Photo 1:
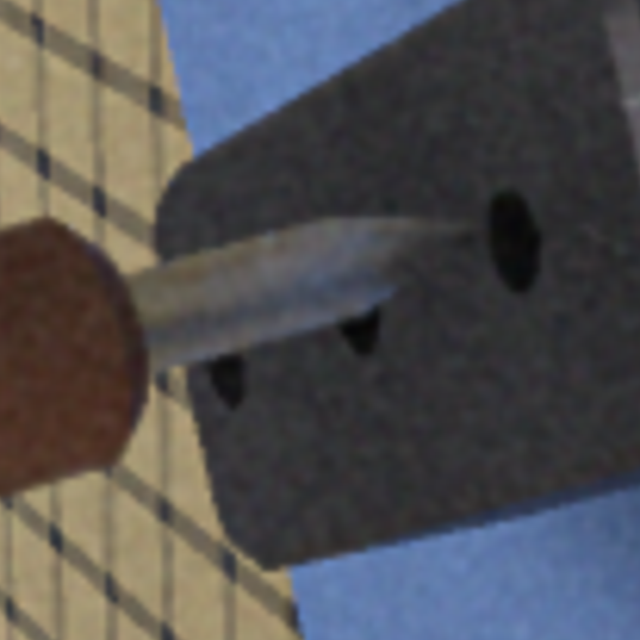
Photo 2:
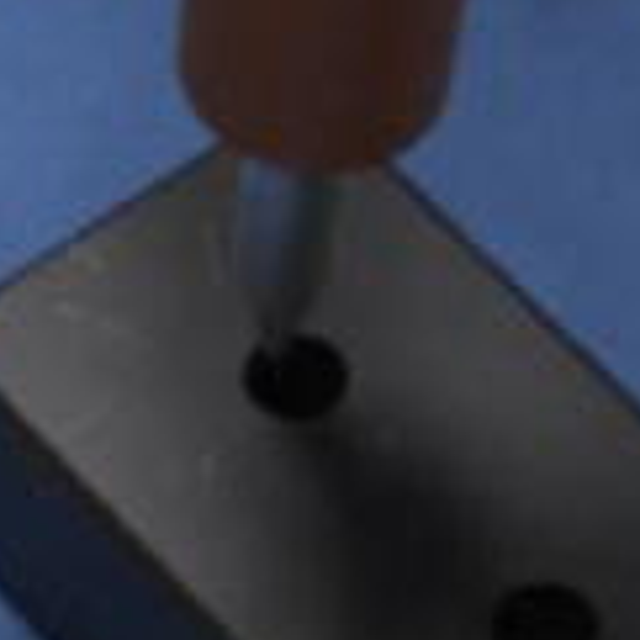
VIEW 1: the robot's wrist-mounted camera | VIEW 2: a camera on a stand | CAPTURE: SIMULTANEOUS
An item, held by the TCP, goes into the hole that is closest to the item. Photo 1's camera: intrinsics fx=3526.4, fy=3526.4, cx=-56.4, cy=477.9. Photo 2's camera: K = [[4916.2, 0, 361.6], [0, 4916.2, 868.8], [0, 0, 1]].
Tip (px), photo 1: [479, 228]
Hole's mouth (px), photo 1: [513, 241]
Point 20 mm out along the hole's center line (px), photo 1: [170, 304]
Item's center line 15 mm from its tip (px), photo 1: [221, 300]
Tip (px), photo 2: [272, 353]
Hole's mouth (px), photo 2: [295, 376]
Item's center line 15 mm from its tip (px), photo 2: [298, 171]
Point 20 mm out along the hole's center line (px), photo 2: [290, 133]
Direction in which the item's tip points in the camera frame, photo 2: [-0.10, 0.50, 0.86]
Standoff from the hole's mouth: 2.1 mm
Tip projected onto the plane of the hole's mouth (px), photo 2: [273, 377]
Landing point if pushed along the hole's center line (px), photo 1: [515, 221]
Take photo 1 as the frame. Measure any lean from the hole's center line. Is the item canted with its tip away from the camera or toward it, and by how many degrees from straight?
Tip toward the camera, 2.8°
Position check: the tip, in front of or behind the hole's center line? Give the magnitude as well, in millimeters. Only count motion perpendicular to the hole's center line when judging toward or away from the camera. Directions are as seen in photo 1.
0.5 mm in front
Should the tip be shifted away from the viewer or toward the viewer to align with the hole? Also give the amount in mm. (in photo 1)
0.5 mm away
